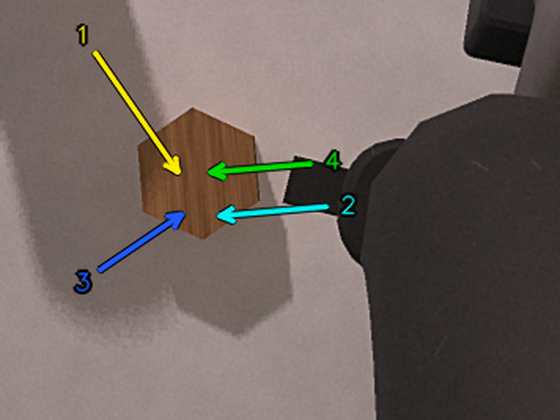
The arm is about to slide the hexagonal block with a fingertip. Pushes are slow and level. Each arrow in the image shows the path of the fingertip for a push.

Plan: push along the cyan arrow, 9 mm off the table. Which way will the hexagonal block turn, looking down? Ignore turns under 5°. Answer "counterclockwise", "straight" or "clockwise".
clockwise

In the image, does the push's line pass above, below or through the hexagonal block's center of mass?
Below it

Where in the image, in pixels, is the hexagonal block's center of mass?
(199, 173)

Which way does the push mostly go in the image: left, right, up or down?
left

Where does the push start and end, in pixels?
From (326, 206) to (220, 215)
